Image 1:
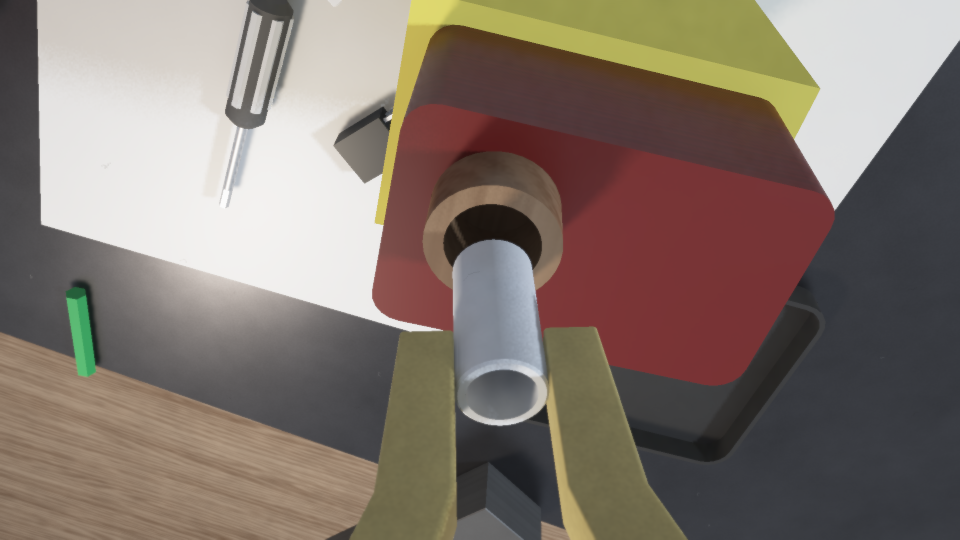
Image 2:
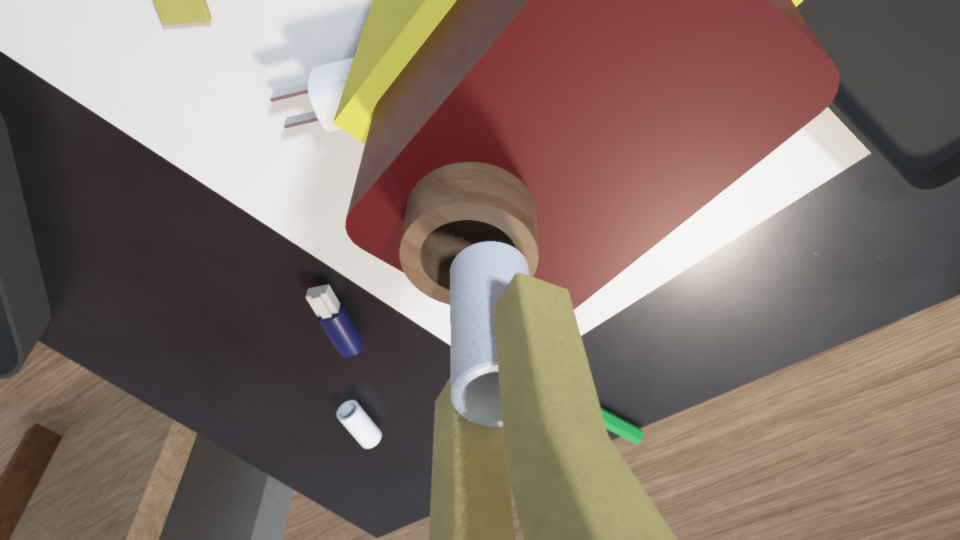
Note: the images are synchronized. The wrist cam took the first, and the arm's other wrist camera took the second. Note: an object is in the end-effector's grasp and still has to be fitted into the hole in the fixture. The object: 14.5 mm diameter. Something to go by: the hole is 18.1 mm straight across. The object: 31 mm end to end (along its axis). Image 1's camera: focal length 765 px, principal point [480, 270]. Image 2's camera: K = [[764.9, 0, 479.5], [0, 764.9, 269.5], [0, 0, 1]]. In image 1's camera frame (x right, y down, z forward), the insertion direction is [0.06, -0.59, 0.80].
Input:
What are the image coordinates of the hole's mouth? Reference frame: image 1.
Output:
[492, 246]

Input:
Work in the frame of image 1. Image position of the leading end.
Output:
[492, 271]

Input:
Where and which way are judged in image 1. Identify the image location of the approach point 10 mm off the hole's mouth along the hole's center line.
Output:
[489, 279]

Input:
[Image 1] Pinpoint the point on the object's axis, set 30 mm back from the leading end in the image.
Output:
[502, 392]

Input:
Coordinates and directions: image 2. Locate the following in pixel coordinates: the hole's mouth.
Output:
[468, 258]

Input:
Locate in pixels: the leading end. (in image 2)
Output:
[489, 273]

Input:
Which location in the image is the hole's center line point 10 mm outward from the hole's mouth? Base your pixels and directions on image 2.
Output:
[466, 296]

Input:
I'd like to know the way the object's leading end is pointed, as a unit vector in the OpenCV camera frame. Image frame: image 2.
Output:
[-0.04, -0.61, 0.79]

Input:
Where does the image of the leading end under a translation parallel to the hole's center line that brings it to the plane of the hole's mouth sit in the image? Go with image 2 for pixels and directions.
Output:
[489, 265]

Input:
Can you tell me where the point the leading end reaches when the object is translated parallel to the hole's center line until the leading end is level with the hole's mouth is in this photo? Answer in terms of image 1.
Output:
[492, 265]

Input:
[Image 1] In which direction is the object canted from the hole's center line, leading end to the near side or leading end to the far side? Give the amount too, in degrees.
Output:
near side, 1 degree

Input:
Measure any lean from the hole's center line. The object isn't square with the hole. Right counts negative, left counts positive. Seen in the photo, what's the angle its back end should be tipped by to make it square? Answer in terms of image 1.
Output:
6°

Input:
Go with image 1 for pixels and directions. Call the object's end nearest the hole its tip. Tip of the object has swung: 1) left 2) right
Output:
1

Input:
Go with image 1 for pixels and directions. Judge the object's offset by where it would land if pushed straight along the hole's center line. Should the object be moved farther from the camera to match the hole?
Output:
No

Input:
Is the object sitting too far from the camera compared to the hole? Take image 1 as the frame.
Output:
Yes

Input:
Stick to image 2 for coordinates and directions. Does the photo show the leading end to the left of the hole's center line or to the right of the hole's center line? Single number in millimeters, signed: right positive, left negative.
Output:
3.9
